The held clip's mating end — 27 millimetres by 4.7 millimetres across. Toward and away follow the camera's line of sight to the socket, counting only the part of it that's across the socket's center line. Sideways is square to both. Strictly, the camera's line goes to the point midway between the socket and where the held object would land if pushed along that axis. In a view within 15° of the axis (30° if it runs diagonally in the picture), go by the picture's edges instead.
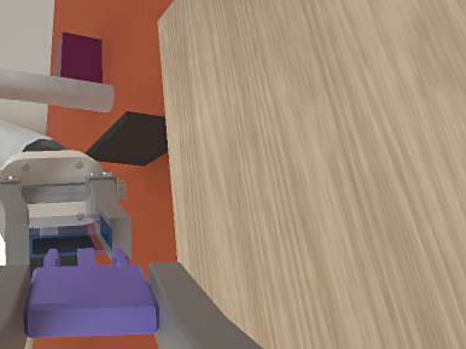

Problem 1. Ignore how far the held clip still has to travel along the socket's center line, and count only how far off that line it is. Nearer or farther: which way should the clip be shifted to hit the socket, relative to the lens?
Nearer
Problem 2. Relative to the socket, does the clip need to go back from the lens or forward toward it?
Forward toward the lens, 1.4 mm.
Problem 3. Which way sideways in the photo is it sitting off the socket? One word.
right
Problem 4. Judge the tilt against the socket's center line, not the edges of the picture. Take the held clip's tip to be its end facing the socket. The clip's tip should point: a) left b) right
a
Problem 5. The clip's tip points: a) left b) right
b
